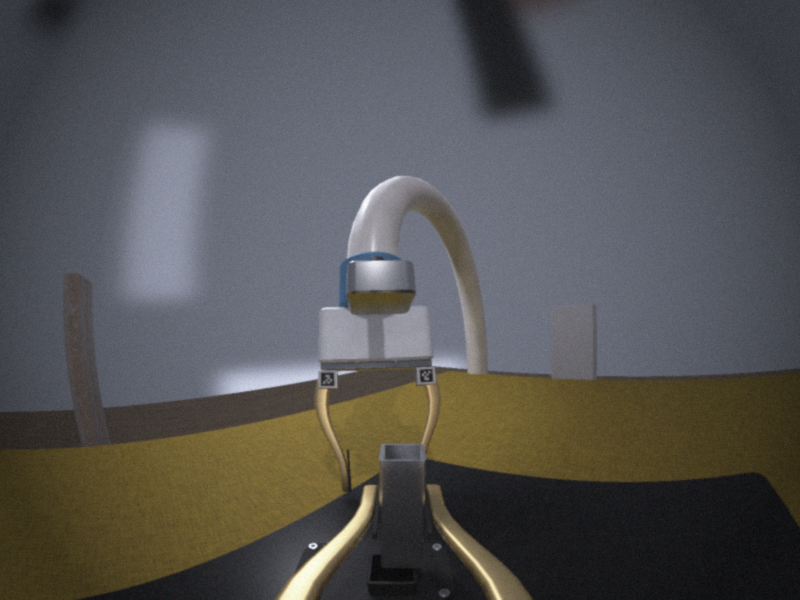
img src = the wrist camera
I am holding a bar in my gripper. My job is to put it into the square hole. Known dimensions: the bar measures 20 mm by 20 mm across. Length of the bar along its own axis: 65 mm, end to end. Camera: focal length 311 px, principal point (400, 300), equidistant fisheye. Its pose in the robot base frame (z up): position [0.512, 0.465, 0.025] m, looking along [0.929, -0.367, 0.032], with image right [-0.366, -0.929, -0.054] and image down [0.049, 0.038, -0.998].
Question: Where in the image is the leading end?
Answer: (401, 556)
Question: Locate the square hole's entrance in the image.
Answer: (392, 567)
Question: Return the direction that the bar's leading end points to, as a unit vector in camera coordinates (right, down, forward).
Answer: [-0.01, 1.00, -0.08]
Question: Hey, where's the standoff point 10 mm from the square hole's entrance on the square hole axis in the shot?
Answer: (390, 555)
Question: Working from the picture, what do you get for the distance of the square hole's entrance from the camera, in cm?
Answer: 17.9 cm
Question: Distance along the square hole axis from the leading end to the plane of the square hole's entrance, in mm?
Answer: 3 mm
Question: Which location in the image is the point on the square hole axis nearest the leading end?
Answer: (391, 563)
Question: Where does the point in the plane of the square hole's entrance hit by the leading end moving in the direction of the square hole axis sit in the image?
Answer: (401, 559)
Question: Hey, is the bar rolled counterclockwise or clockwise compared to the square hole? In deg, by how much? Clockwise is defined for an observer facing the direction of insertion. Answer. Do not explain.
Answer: 0°
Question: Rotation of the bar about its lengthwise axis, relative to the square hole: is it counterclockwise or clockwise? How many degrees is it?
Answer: 0°
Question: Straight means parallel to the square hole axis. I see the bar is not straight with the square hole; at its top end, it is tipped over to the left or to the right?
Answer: It is tipped to the right.
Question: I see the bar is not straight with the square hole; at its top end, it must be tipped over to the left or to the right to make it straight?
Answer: It must be tipped to the left.
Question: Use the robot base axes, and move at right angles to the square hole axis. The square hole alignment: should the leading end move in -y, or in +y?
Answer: +y
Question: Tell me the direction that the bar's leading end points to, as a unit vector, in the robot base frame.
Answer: [-0.02, 0.08, -1.00]
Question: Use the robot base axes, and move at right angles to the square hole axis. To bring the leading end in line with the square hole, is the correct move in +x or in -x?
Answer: -x
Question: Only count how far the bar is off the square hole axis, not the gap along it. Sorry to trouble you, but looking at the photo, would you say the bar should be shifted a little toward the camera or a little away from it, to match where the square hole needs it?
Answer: toward
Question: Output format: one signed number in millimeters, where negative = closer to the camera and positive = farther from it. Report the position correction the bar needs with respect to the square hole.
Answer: -6
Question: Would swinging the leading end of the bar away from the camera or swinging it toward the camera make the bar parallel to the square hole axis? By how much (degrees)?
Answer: 3° away
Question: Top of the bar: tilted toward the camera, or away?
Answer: Away
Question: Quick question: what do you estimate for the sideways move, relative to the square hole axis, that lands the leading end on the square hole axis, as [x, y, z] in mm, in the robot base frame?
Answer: [-3.8, 6.7, 0.0]
